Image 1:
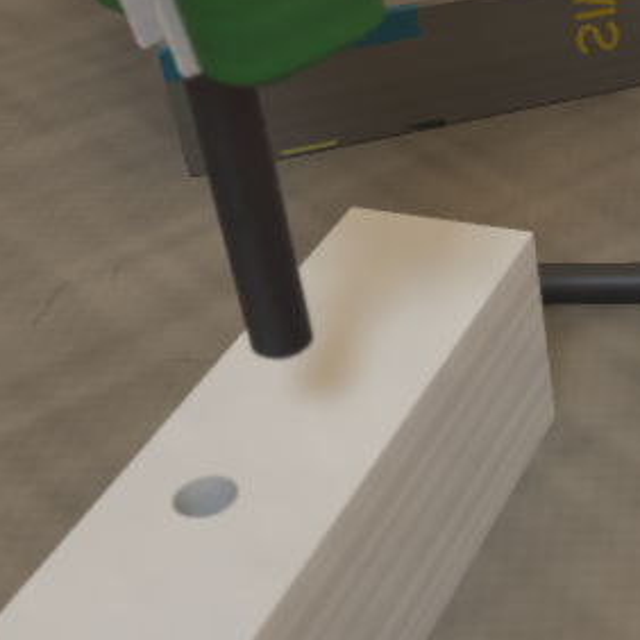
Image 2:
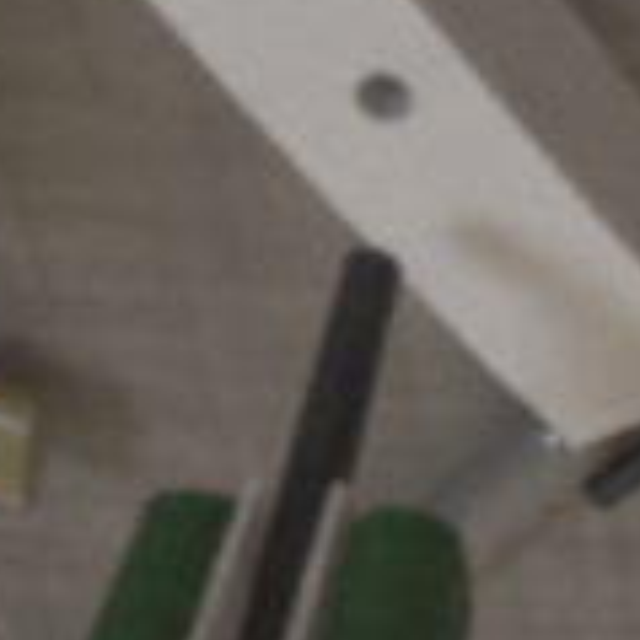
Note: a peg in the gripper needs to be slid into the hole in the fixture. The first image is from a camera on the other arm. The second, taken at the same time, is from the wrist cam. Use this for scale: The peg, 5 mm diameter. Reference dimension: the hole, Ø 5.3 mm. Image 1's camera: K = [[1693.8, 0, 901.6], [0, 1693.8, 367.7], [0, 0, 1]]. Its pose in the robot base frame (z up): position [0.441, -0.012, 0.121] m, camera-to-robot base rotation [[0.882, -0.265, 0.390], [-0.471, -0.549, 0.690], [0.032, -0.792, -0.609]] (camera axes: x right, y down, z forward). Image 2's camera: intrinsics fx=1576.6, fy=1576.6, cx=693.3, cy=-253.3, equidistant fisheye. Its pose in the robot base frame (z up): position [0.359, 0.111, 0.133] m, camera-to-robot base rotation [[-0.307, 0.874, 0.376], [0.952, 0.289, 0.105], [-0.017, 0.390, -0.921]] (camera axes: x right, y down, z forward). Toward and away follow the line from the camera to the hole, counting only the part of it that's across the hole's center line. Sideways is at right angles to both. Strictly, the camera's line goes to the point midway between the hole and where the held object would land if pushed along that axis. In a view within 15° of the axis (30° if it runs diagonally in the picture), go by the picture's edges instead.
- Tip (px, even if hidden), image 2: x=374, y=265
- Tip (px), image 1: x=283, y=345
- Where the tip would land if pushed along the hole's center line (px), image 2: x=396, y=184
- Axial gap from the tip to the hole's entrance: 10.9 mm
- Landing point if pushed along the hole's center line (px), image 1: x=307, y=445
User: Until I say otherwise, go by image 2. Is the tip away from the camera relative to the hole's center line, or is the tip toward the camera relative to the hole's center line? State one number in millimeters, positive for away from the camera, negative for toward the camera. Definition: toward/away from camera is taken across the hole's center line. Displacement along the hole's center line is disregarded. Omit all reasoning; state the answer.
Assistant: 9.0
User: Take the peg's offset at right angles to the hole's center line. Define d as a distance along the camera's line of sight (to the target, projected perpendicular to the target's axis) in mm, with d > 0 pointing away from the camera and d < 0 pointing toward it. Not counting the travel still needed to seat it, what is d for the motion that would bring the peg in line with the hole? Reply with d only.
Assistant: -9.0
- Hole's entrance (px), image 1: x=205, y=496
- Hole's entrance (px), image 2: x=384, y=98
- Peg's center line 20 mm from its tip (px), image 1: x=233, y=134
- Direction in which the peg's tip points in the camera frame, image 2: [0.02, -0.39, 0.92]
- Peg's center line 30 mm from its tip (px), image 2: x=301, y=542
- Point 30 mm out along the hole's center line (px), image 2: x=310, y=341
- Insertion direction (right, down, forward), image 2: [0.02, -0.39, 0.92]
